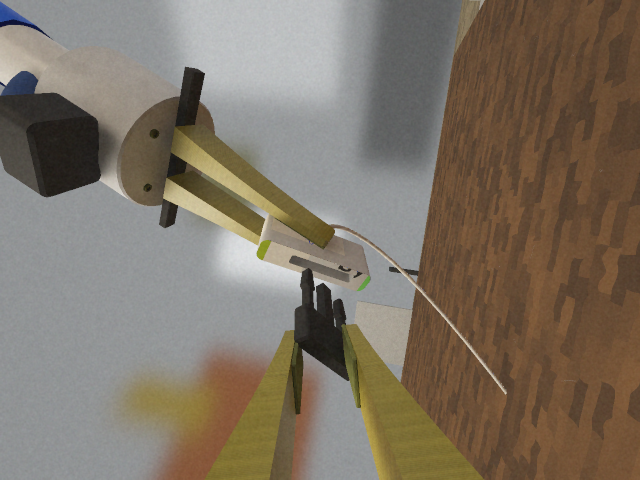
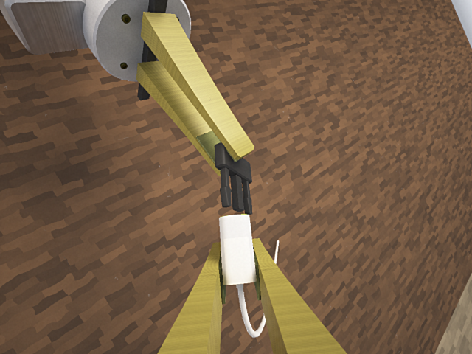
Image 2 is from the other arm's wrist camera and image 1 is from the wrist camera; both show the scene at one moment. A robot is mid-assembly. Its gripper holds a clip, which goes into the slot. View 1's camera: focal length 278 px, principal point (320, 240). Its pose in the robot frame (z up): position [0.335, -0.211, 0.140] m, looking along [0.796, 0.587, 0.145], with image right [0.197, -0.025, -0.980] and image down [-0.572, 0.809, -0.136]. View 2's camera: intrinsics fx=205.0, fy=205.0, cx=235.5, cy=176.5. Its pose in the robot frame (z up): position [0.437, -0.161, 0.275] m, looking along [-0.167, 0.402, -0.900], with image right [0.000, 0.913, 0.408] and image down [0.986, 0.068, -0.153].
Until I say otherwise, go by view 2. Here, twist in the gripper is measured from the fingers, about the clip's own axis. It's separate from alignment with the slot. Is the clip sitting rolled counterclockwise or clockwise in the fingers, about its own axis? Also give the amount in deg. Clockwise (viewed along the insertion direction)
counterclockwise, 32°
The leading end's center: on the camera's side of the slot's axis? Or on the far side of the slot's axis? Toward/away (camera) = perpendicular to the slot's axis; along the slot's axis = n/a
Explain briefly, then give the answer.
View 2: leading end at (238, 210), slot at (234, 226)
View 1: leading end at (323, 287), slot at (321, 269)
Let g be the gap along the axis, d the offset away from view 2's camera, and s the offset to the right in view 2
s ≈ 3.3 mm
In view 2 it looks 9.1 mm out along the axis: 0.99 g - 0.13 d = 9.1
In view 1 it looks 0.3 mm across the axis (right is positive): 0.88 d - 0.47 s = 0.3
Solving: g = 9.5 mm, d = 2.1 mm
Answer: far side
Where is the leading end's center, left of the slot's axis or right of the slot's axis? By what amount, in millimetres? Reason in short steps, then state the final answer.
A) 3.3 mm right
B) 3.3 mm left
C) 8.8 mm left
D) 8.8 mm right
Leading end at (238, 210), slot at (234, 226)
Gap along the axis ≈ 9.5 mm
Pushed straight in, it lands at (240, 226)
Its miss has a component of 5.5 px right
Scale that way ≈ 1.65 px/mm
Offset = 5.5 / 1.65 = 3.3 mm
Answer: A
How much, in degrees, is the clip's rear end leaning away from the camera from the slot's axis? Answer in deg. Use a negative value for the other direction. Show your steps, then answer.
Leading end at (238, 210)
30 mm back along its center line: (234, 167)
If it were straight, that would be at (234, 167)
The difference has a component of 0.6 px away from the camera
At about 0.59 px/mm, that's 0.6 / 0.59 = 1.0 mm
Its rear end leans asin(1.0 / 30) = 2° that way, so its leading end points towards the camera
Answer: 2
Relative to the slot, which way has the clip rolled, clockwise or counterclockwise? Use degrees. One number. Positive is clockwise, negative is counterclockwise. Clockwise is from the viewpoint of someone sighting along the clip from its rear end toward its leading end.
30
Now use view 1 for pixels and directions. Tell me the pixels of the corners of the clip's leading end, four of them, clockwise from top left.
(301, 271), (308, 267), (343, 301), (336, 304)
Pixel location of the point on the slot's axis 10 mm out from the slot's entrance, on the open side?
(322, 282)
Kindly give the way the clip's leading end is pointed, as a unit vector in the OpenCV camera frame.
[-0.05, -0.61, 0.79]
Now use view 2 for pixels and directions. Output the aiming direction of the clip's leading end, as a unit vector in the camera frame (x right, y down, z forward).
[0.08, 0.92, -0.39]
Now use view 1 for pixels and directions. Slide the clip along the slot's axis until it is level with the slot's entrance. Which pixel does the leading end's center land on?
(322, 274)
